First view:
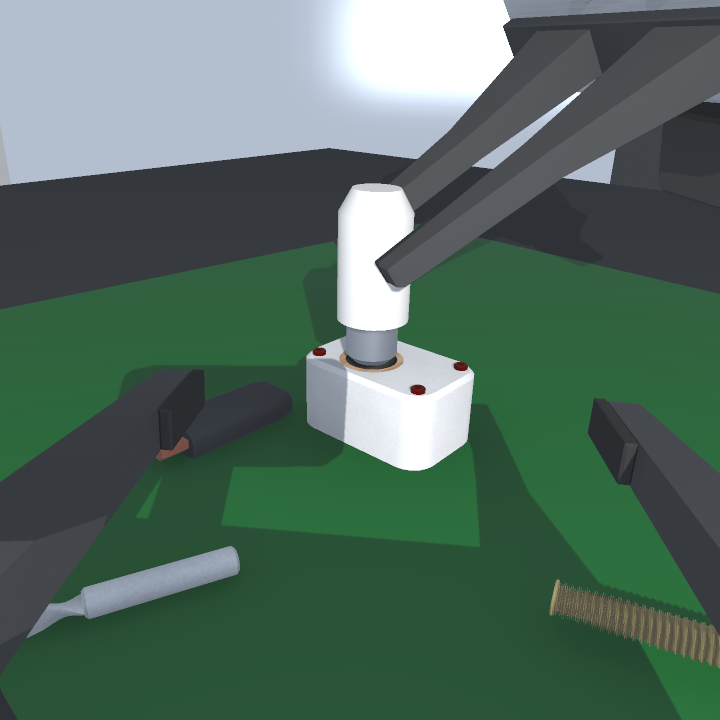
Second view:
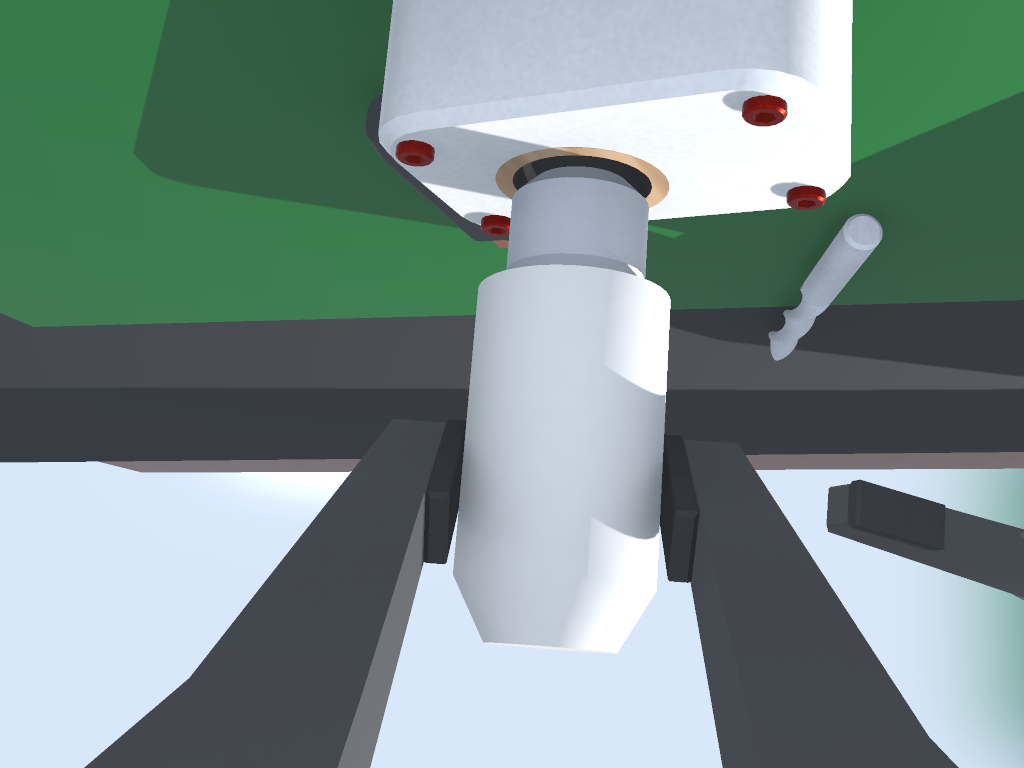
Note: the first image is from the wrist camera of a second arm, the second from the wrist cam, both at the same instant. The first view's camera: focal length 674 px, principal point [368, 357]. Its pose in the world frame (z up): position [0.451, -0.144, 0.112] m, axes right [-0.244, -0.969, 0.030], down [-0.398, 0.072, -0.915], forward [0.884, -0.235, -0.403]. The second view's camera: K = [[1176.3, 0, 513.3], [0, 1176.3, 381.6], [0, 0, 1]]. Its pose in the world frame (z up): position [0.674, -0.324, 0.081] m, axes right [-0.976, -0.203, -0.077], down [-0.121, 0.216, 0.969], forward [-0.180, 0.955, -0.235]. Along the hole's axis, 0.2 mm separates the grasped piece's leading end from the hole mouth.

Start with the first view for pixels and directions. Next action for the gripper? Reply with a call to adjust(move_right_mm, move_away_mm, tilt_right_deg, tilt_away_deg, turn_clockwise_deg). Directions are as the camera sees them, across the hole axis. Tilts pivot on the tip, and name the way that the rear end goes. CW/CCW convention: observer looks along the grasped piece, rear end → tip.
adjust(0.1, 0.0, 0, 0, 0)
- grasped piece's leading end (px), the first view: [371, 358]
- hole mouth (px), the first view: [371, 358]
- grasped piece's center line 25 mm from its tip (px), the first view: [373, 284]
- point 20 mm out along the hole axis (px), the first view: [373, 300]
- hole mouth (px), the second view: [582, 184]
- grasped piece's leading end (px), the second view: [581, 186]
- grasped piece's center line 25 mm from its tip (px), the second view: [567, 388]
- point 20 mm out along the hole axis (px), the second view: [571, 345]
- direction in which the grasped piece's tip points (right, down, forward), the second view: [0.08, -0.97, 0.24]
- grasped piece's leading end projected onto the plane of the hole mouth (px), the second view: [581, 185]
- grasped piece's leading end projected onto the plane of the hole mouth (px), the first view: [371, 358]
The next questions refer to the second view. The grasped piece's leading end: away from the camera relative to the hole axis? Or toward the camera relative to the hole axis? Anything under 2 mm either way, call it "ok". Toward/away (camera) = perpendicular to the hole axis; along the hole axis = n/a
ok
